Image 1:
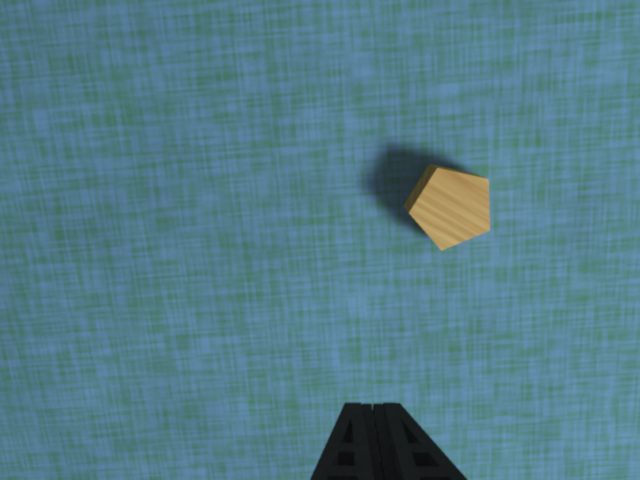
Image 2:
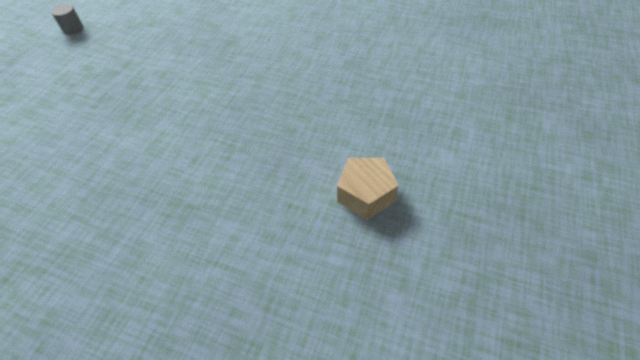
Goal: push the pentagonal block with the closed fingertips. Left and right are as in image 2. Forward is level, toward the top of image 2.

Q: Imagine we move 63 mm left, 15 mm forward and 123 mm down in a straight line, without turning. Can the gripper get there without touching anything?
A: Yes
